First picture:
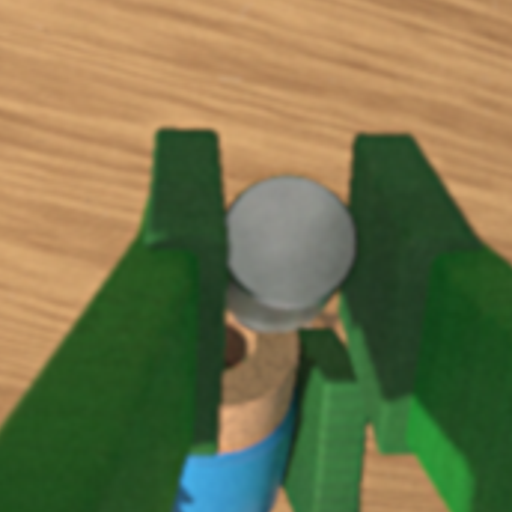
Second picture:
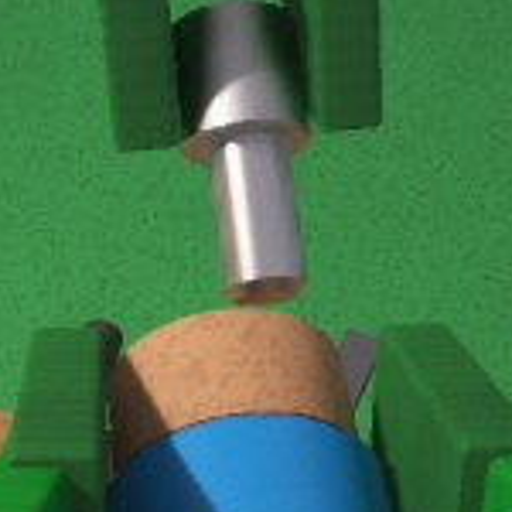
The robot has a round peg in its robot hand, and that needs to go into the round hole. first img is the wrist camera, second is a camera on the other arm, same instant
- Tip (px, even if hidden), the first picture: x=260, y=301
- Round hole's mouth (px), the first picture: x=215, y=339
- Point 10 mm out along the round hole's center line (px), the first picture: x=218, y=300
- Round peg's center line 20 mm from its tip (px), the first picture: x=275, y=270
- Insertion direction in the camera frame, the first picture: [-0.04, 0.81, 0.58]
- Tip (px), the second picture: x=266, y=298
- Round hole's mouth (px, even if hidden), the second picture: x=225, y=381
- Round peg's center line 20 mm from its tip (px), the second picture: x=245, y=140
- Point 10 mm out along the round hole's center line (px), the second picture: x=214, y=313
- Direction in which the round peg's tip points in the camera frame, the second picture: [0.09, 0.96, -0.27]
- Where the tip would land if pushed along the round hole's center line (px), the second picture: x=280, y=371
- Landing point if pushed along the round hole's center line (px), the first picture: x=255, y=344
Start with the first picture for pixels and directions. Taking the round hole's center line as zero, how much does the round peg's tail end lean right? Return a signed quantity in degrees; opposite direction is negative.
+3
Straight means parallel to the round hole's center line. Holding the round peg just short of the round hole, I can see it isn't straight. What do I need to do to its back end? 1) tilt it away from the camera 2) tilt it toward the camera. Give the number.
1
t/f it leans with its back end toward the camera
true
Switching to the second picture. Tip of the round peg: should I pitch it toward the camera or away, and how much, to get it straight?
Toward, 27°
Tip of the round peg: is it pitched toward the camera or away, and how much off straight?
Away, 27°
